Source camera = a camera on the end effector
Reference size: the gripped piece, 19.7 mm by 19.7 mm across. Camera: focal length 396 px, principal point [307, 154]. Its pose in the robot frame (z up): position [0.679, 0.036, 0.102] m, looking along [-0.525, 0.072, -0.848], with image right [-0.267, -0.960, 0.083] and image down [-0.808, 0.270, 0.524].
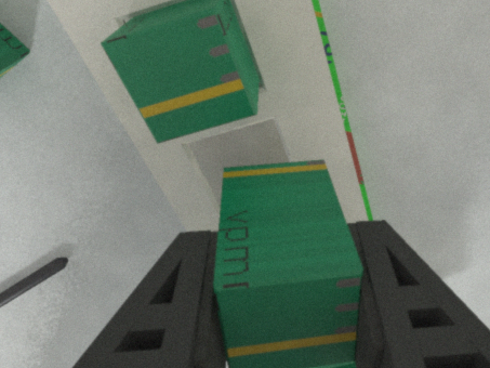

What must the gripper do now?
Swing the gripped piece's back end 3° left and 3° away from the camera, pivoting on its tip. Turn it 15° counterclockwise, as seen from its back end. Shift the gripped piece 7.2 mm left and 1.0 mm away from the camera. Then guide it straight in.

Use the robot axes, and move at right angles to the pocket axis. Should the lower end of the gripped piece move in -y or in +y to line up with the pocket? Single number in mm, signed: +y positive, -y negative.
+7.1

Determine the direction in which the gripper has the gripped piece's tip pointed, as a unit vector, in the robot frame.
[-0.03, 0.07, -1.00]

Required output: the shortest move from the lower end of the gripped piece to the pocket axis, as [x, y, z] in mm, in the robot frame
[1.6, 7.1, 0.0]
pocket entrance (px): [245, 169]
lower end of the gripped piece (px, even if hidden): [276, 202]
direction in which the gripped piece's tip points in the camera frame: [-0.14, -0.48, 0.86]
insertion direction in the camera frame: [-0.08, -0.52, 0.85]
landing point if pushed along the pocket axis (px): [275, 166]
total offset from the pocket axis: 7.2 mm
